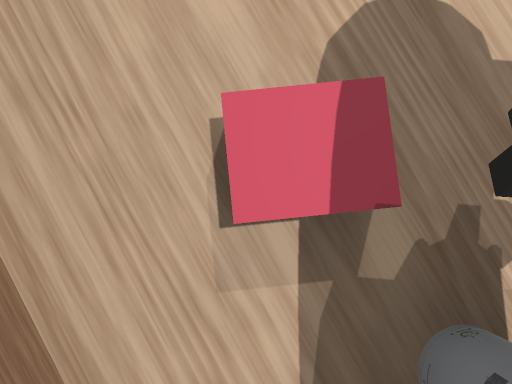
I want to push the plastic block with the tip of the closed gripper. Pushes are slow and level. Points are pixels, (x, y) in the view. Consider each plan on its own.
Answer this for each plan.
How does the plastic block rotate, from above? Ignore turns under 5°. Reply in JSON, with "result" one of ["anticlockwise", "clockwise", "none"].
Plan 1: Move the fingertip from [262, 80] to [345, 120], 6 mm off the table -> {"result": "clockwise"}
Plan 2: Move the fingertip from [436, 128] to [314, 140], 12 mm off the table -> {"result": "anticlockwise"}
